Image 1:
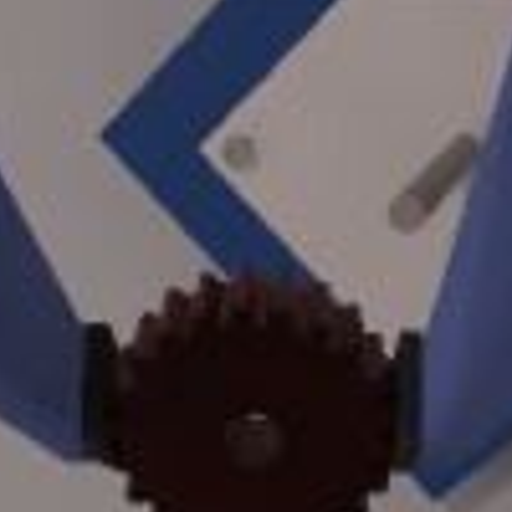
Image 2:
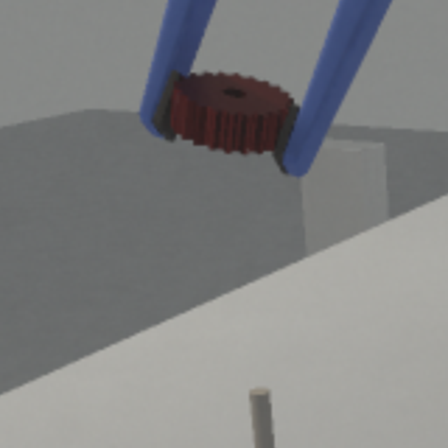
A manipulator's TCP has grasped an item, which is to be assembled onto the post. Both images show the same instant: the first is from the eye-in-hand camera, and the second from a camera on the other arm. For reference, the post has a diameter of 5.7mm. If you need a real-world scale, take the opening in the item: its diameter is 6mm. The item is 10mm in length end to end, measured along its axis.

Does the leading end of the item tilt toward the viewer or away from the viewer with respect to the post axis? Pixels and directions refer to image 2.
away

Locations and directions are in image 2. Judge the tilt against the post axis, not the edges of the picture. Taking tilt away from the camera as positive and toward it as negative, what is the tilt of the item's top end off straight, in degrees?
-13°

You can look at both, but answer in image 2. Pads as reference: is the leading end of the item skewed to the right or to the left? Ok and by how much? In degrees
0°

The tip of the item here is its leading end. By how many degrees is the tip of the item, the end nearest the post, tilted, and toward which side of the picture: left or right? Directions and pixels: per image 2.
11° to the left

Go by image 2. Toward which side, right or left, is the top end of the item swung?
right

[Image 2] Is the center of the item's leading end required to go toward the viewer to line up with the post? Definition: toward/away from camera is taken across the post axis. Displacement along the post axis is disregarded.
no

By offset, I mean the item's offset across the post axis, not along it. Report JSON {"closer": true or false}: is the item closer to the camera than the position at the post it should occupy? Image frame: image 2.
{"closer": true}
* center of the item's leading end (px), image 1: [256, 394]
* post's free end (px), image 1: [406, 214]
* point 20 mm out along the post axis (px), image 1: [374, 249]
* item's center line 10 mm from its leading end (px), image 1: [252, 440]
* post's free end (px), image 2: [259, 391]
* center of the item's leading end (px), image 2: [230, 131]
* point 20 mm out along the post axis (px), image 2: [252, 324]
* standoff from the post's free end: 73.6 mm
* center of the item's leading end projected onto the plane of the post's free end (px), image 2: [256, 394]
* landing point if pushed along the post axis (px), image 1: [404, 228]

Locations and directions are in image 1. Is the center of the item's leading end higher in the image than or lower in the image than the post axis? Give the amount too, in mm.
2.1 mm lower

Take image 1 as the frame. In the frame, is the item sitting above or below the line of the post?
Below
